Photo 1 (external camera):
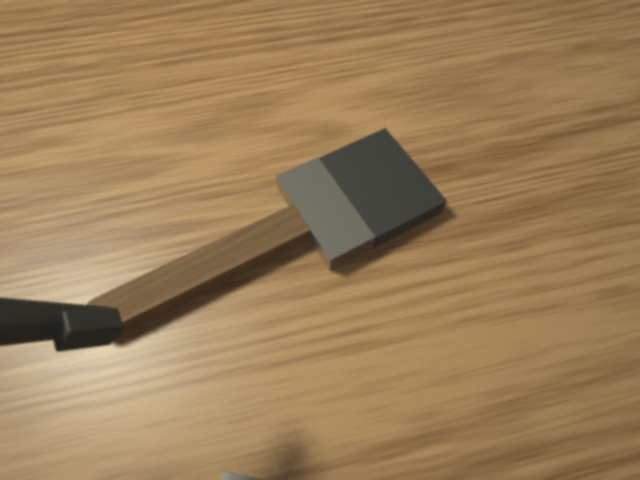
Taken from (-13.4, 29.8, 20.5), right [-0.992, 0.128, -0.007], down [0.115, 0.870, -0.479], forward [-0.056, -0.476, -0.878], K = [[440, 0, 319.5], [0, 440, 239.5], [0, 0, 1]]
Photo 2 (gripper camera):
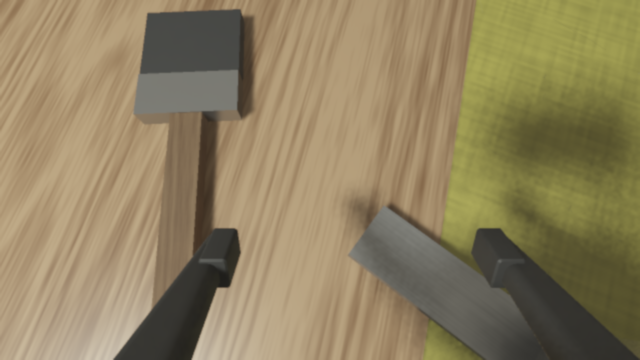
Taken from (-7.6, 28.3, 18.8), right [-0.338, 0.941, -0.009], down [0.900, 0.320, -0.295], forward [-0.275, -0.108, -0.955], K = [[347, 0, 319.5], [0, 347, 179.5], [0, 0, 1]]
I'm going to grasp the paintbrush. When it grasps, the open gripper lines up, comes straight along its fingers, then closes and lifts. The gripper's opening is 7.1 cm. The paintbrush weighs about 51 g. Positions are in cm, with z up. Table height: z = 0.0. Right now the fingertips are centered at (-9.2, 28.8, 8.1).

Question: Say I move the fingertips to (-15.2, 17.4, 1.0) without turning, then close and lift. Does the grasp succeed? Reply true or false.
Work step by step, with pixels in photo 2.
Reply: Open fingertips: (130, 93) and (251, 93)
Their height above the table: 1.0 cm
Way in: clear.
The fingers overlap it by 0.8 cm from their tips.
Width at the pads: 5.8 cm
Once gripped, the pads press on it head-on.
Weight: about 51 g
Center of mass: (189, 113)
The pads can hold that.
Answer: true

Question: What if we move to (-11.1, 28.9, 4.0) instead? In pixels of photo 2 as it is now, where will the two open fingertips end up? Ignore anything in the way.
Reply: (280, 211) and (445, 211)

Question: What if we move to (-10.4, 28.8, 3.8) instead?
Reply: (273, 227) and (438, 227)

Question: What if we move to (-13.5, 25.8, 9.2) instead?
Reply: (199, 78) and (423, 77)
